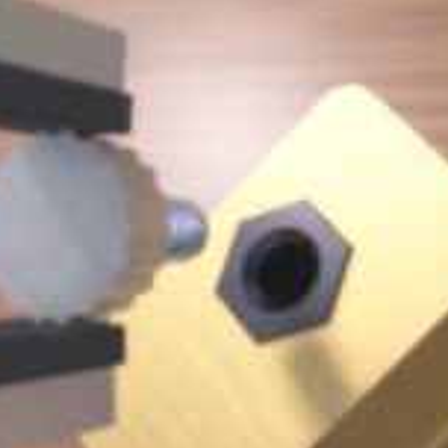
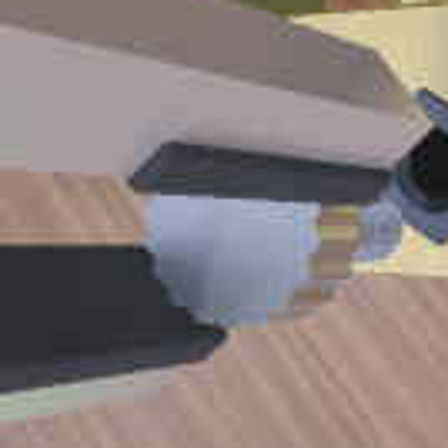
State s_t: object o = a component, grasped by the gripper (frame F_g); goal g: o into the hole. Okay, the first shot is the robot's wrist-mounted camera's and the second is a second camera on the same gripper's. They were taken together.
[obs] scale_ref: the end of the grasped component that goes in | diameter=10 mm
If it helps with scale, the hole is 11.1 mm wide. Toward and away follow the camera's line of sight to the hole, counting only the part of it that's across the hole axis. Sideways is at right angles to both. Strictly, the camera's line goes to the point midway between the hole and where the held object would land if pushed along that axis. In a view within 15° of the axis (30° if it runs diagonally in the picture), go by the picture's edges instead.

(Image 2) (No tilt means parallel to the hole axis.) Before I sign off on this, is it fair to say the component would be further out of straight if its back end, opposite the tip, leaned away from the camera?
No
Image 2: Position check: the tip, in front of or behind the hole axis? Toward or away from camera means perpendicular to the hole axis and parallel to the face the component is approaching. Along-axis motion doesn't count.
in front
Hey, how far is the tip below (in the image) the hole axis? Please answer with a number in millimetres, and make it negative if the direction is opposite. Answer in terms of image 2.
5.7
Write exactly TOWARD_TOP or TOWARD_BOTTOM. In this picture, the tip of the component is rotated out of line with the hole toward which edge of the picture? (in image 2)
TOWARD_BOTTOM
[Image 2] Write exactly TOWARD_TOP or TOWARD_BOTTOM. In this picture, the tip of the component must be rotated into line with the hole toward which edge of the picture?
TOWARD_TOP
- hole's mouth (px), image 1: (280, 269)
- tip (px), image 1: (183, 231)
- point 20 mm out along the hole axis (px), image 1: (222, 231)
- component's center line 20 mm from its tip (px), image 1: (114, 229)
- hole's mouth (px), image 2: (429, 169)
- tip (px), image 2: (374, 228)
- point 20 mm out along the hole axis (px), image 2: (351, 196)
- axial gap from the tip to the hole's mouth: 21.0 mm
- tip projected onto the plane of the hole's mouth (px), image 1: (246, 270)
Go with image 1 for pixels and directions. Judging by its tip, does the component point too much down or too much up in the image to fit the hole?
up
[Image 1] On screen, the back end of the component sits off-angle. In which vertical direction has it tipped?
Down
